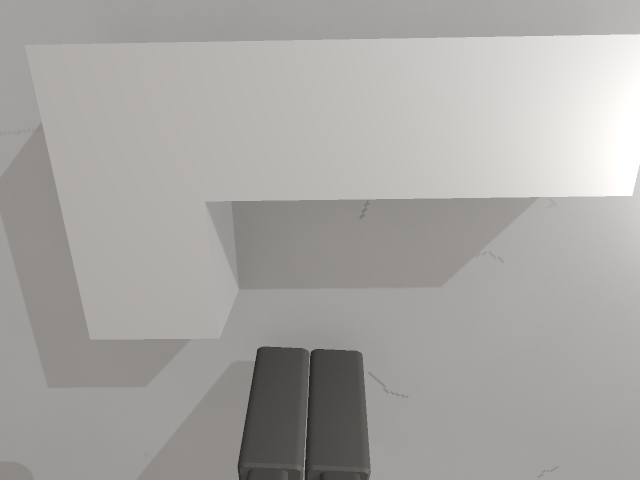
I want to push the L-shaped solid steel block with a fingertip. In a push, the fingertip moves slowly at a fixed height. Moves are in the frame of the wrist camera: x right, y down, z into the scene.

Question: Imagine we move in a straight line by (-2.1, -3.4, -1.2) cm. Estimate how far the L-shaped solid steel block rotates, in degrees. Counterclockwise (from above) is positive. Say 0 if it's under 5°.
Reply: -30
